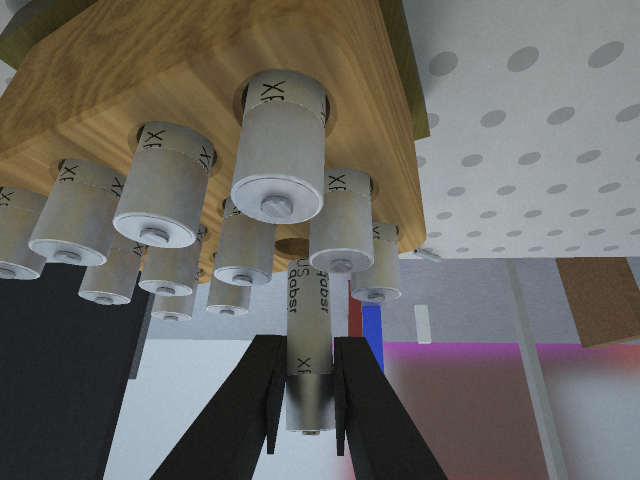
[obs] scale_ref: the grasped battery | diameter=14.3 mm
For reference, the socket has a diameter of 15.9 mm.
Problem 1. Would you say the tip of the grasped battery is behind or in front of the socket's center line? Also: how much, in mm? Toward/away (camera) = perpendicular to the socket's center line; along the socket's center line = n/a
4.6 mm behind

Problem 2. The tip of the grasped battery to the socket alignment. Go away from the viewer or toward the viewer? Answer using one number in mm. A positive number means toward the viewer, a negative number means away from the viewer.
4.6

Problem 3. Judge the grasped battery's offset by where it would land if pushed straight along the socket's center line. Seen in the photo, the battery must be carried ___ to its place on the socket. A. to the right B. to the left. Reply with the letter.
B

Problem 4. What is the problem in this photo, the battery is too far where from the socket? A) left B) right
B

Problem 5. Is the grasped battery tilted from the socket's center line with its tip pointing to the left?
yes

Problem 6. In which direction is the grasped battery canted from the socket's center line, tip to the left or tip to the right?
left
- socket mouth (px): (297, 250)
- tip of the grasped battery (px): (308, 265)
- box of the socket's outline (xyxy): [274, 239, 320, 259]
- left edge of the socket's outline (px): (273, 249)
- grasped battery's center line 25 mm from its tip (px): (309, 338)
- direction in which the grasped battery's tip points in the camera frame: [-0.03, -0.90, 0.44]
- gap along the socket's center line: 3.4 mm
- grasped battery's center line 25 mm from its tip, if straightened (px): (305, 338)
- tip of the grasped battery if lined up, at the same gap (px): (296, 259)
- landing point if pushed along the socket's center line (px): (308, 256)
